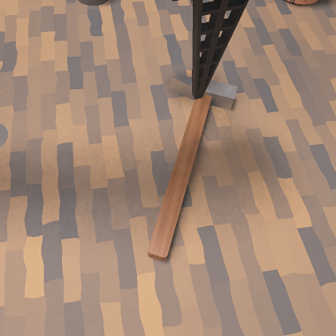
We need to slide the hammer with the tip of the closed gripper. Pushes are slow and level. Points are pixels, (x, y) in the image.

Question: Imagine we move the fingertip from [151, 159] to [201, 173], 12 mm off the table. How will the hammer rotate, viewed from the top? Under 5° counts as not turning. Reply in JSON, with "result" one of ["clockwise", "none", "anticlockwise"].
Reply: {"result": "anticlockwise"}

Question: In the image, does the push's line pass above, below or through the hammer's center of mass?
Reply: Below it

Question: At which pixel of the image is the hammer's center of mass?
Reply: [204, 101]
